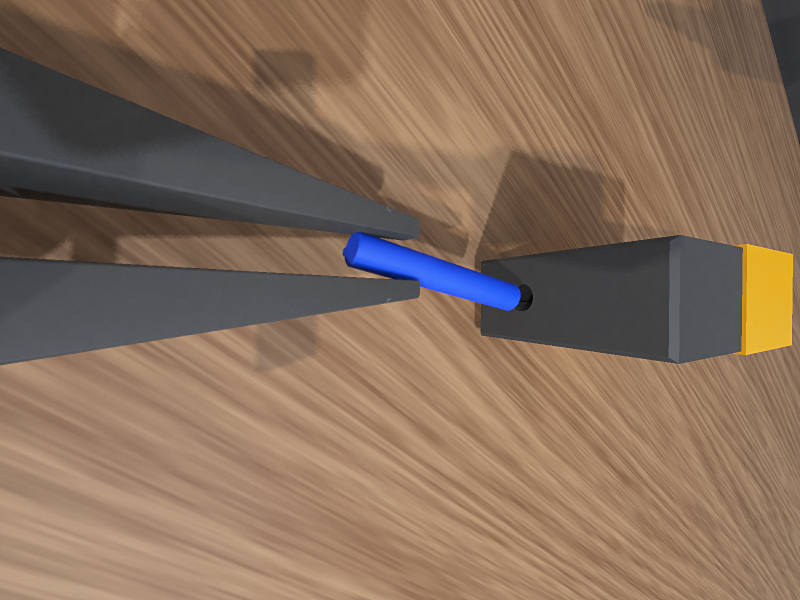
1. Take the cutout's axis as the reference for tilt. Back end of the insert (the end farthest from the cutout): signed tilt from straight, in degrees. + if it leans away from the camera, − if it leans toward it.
-3°
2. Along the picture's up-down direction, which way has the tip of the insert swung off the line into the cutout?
Downward
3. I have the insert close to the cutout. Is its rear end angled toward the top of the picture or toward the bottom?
Top
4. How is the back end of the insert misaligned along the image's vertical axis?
Tilted up
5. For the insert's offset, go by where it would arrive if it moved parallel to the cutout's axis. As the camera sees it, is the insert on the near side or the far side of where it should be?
the near side
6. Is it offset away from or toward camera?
Toward
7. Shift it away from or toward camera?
Away
